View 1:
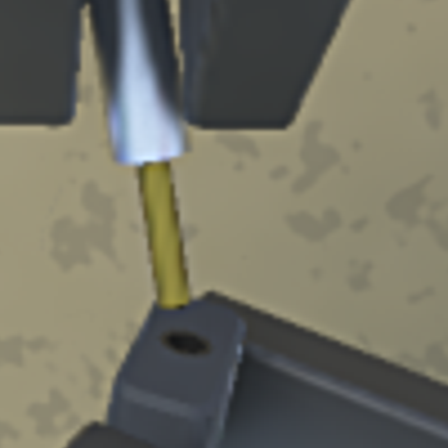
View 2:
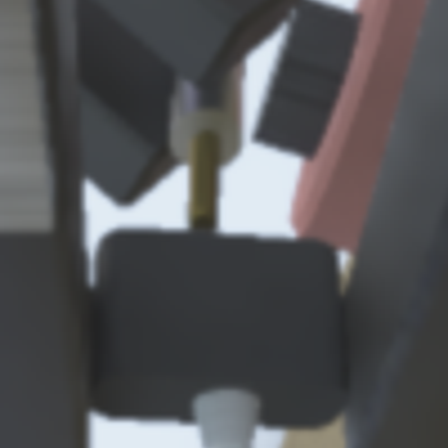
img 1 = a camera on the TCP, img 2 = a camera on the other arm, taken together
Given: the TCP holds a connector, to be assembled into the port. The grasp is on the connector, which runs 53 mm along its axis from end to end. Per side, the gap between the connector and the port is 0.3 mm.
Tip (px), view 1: [175, 306]
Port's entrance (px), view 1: [186, 343]
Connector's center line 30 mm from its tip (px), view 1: [135, 50]
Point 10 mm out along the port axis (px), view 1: [203, 267]
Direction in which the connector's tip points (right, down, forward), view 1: [0.16, 0.98, 0.11]
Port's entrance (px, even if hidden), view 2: [220, 254]
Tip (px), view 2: [202, 225]
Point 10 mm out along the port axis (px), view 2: [218, 180]
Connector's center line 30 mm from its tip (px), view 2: [209, 91]
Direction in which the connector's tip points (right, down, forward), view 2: [-0.06, 0.67, -0.74]
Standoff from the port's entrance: 5.0 mm
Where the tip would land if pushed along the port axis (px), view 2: [203, 262]
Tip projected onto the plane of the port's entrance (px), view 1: [166, 344]
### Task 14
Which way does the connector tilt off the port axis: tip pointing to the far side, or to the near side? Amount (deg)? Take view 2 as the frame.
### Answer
Near side, 23°
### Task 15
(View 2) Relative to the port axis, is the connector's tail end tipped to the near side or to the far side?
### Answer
Far side
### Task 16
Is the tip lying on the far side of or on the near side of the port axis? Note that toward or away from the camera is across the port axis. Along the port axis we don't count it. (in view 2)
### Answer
Far side
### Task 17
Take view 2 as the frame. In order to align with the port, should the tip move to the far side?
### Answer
No
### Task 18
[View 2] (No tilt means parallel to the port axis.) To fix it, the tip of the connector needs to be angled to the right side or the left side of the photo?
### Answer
It needs to be angled to the right side.
